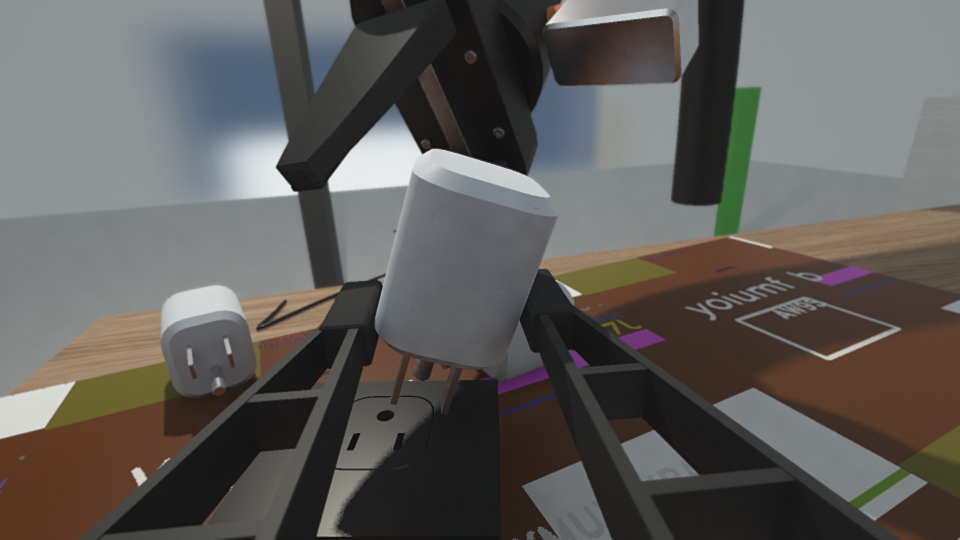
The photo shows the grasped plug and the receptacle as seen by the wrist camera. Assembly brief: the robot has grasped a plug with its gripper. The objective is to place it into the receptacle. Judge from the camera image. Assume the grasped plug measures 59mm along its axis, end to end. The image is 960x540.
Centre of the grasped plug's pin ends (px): (420, 389)
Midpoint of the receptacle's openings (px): (380, 428)
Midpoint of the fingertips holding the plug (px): (448, 292)
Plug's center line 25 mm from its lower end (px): (445, 307)
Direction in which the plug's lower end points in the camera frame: [-0.29, 0.90, 0.33]
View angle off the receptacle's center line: 52°
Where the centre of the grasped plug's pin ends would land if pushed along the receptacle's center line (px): (425, 440)
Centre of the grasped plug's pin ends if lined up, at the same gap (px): (373, 380)
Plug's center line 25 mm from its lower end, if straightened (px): (411, 302)
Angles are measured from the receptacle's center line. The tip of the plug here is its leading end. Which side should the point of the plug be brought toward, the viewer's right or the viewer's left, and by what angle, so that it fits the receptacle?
The viewer's right, 19°
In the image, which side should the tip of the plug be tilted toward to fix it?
Right
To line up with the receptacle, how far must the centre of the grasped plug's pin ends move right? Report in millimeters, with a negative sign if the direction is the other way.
-11.8
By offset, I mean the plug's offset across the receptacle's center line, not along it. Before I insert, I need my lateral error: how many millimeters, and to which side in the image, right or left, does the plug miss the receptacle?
11.8 mm, right
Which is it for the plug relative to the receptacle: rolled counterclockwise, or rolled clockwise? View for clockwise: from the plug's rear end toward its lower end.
Counterclockwise
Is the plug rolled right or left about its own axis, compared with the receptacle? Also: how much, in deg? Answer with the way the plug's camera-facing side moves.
Right, 7°
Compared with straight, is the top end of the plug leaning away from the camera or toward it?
Toward
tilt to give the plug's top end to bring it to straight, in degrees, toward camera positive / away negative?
-5°
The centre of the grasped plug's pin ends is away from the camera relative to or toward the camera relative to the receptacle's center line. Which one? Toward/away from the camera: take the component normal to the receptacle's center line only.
Toward
